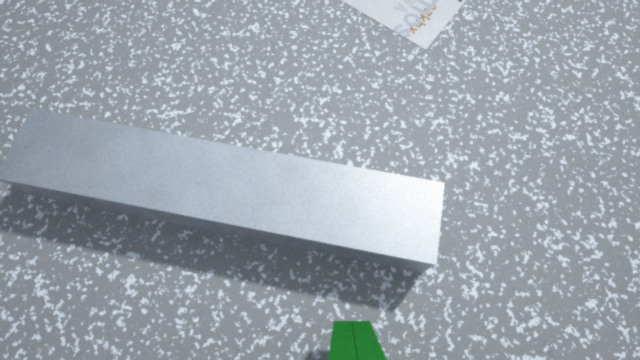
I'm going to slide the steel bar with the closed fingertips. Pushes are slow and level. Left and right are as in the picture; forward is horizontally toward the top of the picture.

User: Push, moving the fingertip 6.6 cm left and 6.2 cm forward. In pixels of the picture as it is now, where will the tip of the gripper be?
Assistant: (182, 164)

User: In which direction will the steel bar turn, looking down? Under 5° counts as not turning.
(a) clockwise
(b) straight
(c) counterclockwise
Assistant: b

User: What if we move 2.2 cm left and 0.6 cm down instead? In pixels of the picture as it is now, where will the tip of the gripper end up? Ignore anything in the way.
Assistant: (287, 330)

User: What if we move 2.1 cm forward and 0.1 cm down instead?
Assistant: (349, 268)
